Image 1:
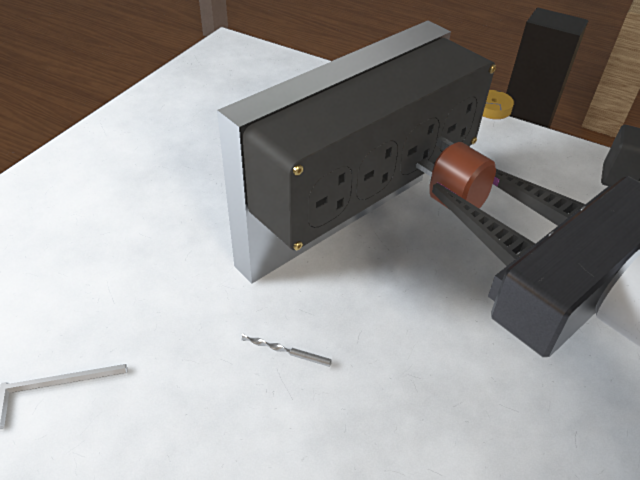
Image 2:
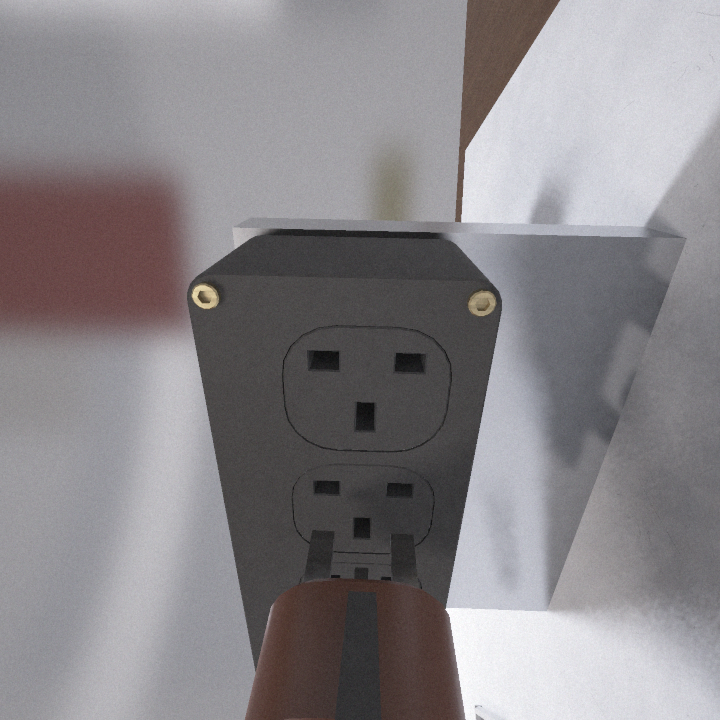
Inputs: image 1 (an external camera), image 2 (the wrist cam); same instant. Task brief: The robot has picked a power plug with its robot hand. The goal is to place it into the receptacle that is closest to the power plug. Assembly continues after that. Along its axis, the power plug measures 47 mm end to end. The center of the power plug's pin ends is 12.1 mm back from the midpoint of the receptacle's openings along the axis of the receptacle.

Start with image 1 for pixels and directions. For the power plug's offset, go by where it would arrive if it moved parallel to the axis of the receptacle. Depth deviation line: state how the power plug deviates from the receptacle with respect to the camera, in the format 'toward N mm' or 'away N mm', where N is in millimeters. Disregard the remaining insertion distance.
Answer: toward 4.1 mm
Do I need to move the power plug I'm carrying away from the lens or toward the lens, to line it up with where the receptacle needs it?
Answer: I need to move it away from the lens.
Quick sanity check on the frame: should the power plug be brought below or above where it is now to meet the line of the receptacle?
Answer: Above
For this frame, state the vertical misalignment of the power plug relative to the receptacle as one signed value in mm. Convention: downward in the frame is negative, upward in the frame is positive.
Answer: -3.9 mm
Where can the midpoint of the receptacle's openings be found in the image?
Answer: (419, 146)
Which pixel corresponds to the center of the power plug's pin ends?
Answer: (427, 158)
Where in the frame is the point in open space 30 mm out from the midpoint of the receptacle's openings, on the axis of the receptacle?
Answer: (451, 167)
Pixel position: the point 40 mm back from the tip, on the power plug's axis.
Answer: (471, 186)
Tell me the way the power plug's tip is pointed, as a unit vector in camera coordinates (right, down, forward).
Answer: [-0.66, -0.54, 0.52]
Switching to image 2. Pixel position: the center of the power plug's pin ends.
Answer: (361, 558)
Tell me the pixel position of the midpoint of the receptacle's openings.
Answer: (362, 512)
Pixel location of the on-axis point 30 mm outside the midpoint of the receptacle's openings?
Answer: (360, 607)
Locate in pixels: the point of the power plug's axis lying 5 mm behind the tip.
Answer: (361, 574)
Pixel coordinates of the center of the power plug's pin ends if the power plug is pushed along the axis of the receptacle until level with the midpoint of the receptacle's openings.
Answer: (362, 524)
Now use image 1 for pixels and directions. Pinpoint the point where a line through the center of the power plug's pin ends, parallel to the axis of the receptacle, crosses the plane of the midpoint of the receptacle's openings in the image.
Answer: (414, 150)
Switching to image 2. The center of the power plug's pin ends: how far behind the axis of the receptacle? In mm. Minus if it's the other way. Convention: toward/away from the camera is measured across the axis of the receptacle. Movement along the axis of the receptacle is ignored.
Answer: 5.6
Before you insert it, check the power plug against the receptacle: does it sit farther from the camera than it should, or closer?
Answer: Farther
